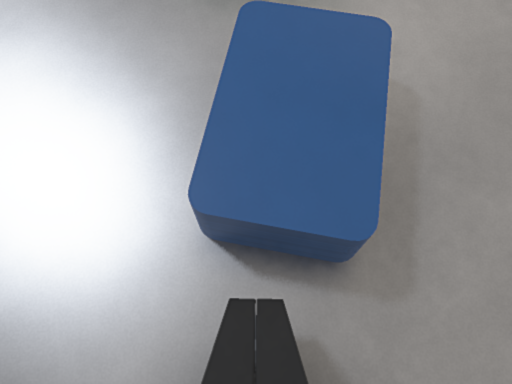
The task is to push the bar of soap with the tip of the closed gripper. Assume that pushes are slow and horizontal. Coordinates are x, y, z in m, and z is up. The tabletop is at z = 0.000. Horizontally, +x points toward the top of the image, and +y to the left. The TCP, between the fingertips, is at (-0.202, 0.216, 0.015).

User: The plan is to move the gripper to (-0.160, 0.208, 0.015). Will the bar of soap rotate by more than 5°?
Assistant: No.

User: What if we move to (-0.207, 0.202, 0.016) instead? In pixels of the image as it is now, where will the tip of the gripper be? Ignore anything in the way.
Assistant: (303, 348)

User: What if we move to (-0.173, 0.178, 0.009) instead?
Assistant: (367, 244)
